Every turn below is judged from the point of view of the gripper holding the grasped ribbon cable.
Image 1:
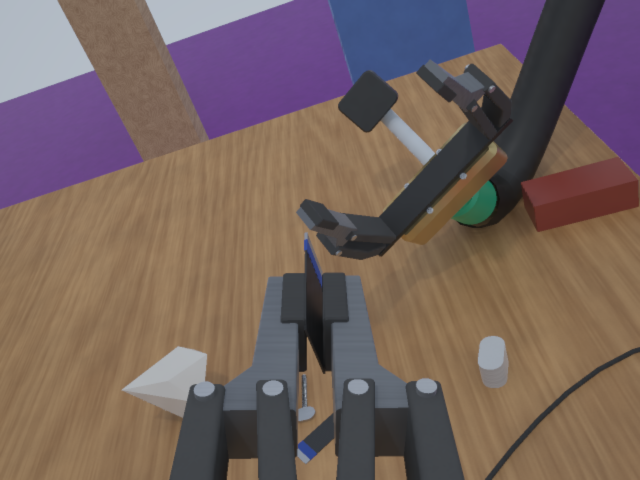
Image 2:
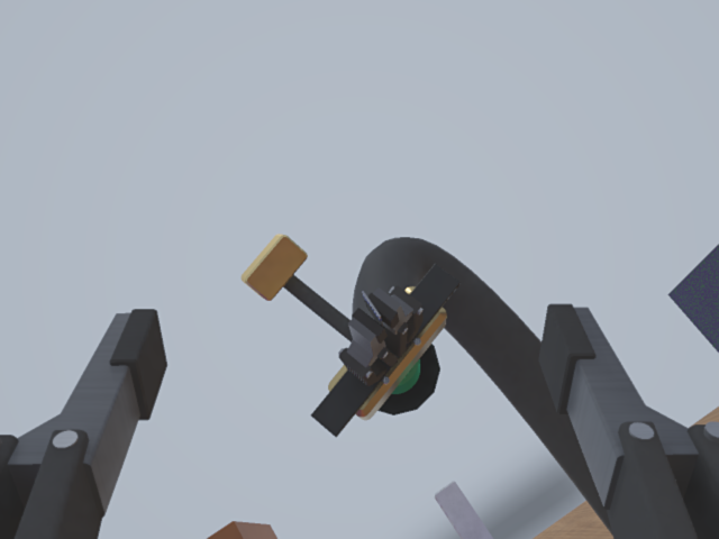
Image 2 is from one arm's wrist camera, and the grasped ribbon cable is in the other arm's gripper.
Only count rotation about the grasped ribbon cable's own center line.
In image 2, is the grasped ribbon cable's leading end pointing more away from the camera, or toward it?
Toward

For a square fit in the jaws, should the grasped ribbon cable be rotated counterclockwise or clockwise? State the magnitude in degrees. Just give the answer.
Clockwise, 17°
